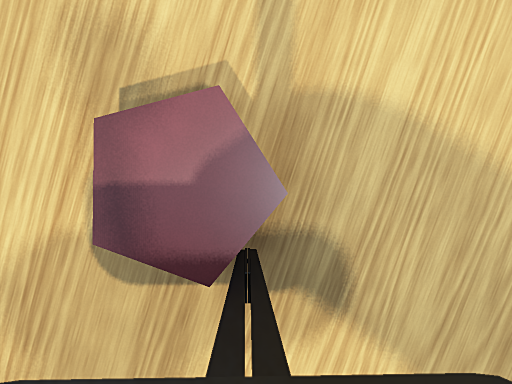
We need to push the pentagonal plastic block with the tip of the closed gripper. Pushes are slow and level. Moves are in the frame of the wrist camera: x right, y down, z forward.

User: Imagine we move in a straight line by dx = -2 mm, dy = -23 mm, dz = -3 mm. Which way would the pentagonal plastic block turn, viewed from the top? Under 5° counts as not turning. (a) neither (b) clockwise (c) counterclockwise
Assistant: c

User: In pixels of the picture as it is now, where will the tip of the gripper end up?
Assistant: (242, 209)

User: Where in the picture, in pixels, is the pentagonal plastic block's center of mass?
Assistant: (186, 182)

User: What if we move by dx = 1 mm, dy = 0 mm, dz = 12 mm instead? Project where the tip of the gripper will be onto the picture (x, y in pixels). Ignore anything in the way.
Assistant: (249, 258)

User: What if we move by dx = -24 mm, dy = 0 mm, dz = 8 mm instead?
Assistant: (194, 259)

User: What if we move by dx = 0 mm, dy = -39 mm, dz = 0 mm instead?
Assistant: (247, 172)

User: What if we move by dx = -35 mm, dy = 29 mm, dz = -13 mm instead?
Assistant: (159, 340)

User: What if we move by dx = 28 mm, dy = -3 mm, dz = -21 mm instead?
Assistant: (318, 263)
